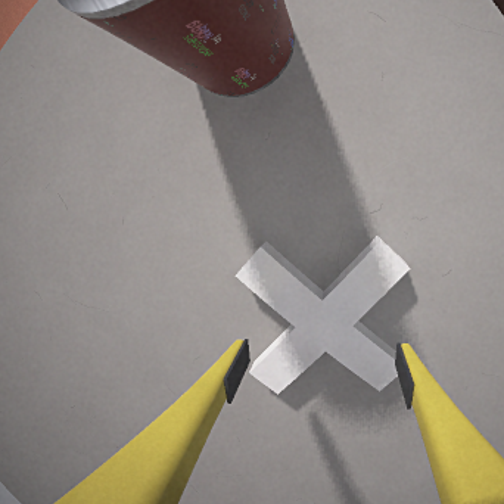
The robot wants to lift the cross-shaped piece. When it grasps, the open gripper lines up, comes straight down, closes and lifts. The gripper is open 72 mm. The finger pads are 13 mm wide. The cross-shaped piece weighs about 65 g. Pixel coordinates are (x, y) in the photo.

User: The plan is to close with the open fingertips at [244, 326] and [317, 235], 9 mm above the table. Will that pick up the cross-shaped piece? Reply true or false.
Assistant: true
